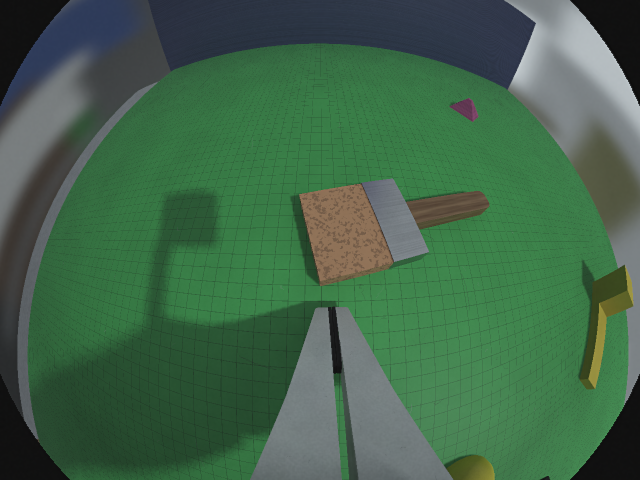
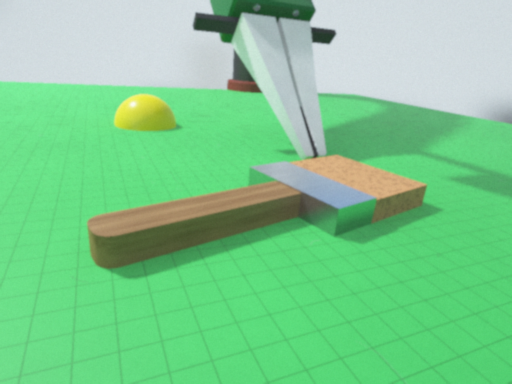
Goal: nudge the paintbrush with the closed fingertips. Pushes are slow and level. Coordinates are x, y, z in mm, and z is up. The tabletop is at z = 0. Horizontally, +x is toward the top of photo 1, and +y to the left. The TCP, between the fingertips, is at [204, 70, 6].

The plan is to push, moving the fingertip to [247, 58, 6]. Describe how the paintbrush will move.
It slides, and turns clockwise by about 15° (seen from above).
